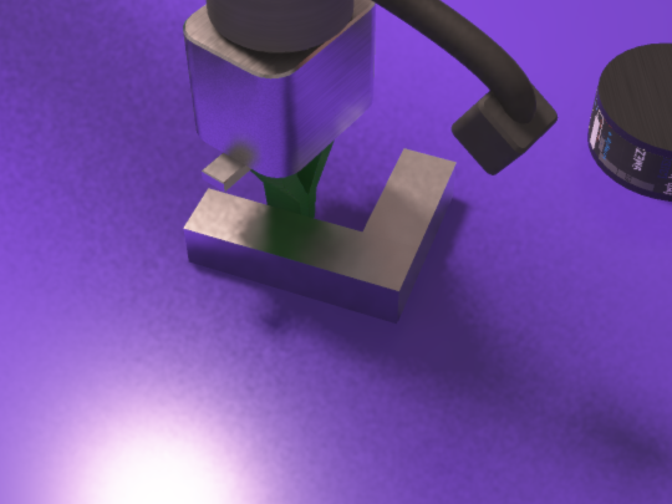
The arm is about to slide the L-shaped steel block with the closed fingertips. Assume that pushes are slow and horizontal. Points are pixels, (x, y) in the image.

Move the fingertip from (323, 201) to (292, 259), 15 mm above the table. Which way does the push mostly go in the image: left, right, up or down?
down

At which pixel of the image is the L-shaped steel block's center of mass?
(341, 239)

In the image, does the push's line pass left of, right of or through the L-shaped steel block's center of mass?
Left of it

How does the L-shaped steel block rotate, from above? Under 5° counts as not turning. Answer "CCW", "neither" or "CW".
CCW
